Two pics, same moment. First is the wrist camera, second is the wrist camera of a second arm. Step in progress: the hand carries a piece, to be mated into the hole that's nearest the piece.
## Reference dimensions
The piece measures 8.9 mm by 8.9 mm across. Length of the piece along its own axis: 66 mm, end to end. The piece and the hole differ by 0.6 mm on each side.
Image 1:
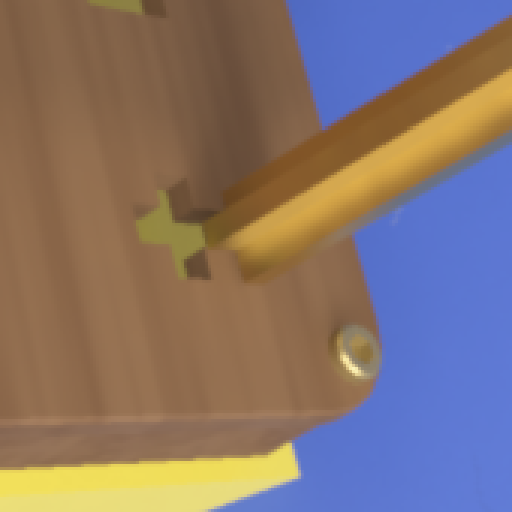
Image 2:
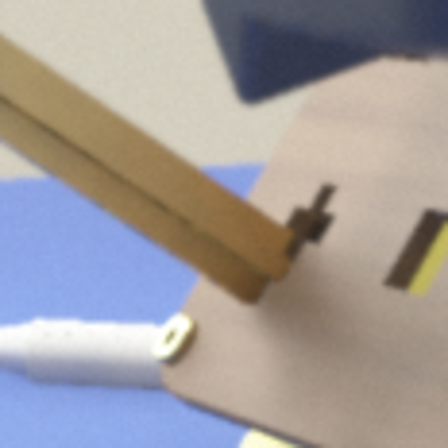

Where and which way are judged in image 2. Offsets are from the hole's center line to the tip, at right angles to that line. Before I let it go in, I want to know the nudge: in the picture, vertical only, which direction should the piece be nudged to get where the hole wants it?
Up

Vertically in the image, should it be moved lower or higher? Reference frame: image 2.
Higher

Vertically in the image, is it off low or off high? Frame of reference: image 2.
Low

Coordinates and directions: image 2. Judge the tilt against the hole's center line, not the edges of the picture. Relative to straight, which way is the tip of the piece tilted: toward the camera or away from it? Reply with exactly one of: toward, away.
toward

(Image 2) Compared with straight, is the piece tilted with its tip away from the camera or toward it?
It's tilted with its tip toward the camera.

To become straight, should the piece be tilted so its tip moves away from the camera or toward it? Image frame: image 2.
It should be tilted so its tip moves away from the camera.
